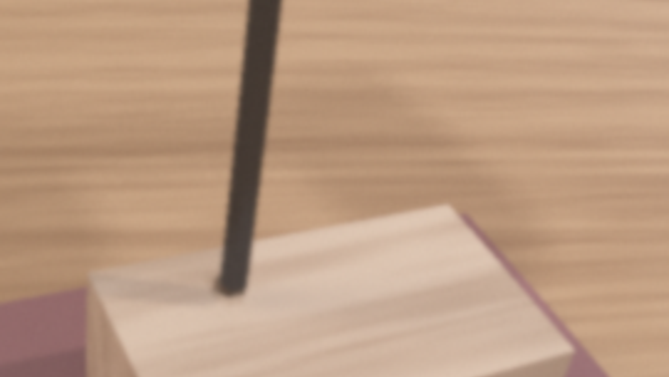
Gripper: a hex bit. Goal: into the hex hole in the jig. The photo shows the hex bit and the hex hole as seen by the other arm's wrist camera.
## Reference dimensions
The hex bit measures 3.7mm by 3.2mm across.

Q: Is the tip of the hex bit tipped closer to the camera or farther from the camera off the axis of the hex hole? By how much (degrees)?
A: 0°
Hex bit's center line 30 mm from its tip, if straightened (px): (260, 49)
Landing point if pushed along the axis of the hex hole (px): (231, 299)
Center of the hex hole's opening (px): (229, 285)

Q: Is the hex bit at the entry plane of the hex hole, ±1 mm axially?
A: No

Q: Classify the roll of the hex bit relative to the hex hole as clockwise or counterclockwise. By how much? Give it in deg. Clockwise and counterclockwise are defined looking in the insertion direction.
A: Hard to tell from this view: probably between 17° clockwise and 12° counterclockwise. A closer look or another angle would help.
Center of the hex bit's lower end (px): (233, 282)

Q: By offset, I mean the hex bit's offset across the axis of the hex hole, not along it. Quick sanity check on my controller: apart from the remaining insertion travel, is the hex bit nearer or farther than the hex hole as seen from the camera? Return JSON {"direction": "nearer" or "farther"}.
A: {"direction": "nearer"}

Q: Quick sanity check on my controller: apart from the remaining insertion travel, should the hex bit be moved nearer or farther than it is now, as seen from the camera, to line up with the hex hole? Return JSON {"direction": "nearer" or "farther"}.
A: {"direction": "farther"}
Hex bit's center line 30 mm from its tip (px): (260, 49)
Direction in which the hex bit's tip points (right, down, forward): [-0.05, 0.77, 0.63]

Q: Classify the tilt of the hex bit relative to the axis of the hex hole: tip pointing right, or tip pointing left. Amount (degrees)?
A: 0°
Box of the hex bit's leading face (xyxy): [218, 273, 248, 292]
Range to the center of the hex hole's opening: 13.3 cm
